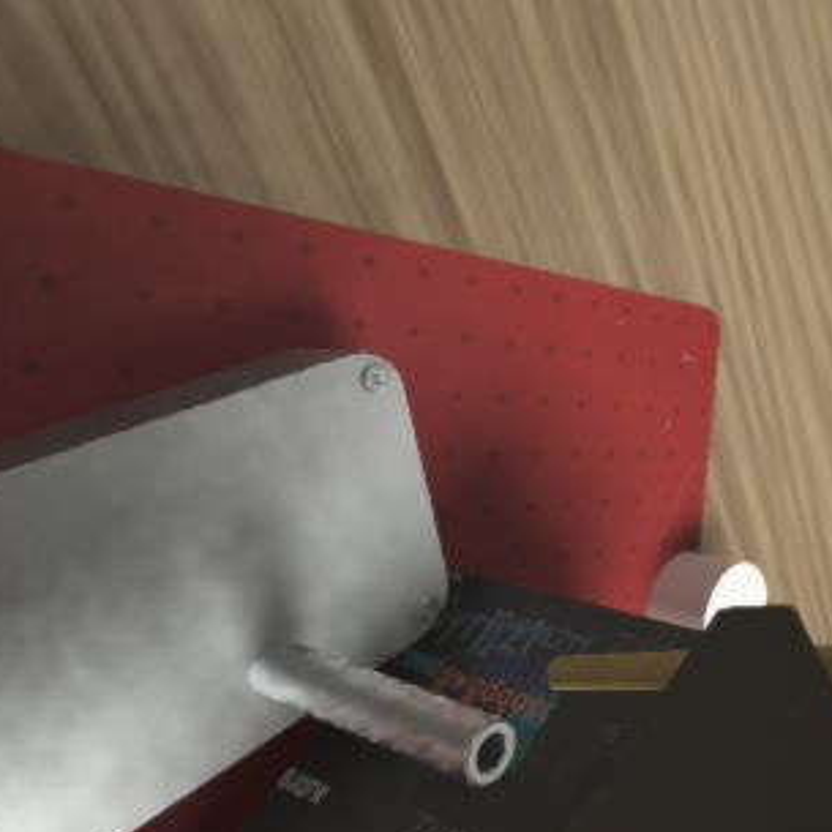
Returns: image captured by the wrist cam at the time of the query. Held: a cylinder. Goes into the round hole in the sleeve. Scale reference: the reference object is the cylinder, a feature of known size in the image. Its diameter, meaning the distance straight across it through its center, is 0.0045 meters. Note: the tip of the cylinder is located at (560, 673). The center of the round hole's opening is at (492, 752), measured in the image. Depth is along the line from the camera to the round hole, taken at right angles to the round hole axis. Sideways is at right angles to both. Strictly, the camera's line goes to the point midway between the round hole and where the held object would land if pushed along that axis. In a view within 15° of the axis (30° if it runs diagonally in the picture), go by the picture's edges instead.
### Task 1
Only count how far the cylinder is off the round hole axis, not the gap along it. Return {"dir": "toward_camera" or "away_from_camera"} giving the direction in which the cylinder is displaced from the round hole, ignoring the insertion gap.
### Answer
{"dir": "away_from_camera"}
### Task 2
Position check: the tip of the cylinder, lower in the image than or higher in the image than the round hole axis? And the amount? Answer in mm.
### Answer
Higher, 11.5 mm
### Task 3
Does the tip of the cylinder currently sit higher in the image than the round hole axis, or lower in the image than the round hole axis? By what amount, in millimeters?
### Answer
Higher, 11.5 mm
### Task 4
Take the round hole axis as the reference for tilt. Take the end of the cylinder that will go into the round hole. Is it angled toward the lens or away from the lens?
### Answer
Away from the lens
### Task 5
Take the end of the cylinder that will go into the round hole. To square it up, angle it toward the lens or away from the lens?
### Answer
Toward the lens
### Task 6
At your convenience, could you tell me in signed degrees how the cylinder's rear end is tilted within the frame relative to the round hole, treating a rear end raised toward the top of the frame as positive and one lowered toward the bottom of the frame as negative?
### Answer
+8°
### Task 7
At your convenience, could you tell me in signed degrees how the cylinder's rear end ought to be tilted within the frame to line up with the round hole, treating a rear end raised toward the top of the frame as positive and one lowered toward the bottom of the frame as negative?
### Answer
-8°
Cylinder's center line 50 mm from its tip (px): (824, 667)
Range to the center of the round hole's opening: 14.2 cm
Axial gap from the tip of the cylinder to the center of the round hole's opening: 1.7 mm
